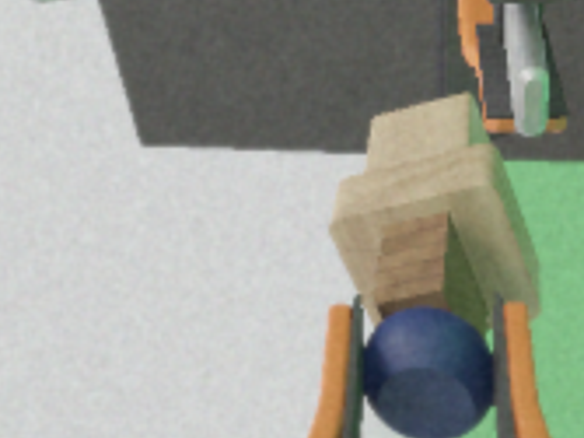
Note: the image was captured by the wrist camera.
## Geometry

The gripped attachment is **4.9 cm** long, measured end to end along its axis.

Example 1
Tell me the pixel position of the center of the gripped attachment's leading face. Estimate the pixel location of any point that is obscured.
(445, 165)
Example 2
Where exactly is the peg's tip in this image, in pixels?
(532, 107)
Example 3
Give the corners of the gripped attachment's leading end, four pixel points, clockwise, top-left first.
(370, 116), (471, 90), (516, 212), (421, 235)
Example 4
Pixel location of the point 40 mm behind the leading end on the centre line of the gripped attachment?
(430, 353)
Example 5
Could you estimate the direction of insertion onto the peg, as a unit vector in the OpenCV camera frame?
[-0.01, -0.57, 0.82]
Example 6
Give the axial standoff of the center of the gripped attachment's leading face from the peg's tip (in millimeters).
4.5 mm
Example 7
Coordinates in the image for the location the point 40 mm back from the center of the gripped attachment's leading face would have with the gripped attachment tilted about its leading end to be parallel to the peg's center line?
(450, 356)
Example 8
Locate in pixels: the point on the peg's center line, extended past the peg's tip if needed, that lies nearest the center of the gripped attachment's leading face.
(534, 123)
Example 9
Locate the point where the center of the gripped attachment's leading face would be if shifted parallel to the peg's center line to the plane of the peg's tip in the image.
(445, 148)
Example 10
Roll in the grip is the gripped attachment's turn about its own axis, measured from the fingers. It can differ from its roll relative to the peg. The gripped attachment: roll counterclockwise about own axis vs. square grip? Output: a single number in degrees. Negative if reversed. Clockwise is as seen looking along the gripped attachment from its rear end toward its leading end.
18.4
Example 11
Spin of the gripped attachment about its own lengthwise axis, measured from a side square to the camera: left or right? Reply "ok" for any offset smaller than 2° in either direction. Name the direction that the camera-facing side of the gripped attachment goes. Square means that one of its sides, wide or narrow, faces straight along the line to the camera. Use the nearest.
left
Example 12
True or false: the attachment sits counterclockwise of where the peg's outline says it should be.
True.
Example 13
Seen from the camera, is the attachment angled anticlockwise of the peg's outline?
Yes
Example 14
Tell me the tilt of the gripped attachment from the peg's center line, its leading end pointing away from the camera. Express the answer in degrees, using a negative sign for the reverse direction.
0.9
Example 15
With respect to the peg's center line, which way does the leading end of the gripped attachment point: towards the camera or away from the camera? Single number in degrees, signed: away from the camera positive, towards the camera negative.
0.9
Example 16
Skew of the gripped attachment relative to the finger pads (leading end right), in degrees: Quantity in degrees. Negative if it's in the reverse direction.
3.5
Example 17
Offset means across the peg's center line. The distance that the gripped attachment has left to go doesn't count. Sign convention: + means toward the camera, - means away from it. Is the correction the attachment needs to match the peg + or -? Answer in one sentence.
The correction is +.
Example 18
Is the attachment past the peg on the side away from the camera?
Yes
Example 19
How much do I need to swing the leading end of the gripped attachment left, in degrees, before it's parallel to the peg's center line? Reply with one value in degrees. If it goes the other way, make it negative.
3.4
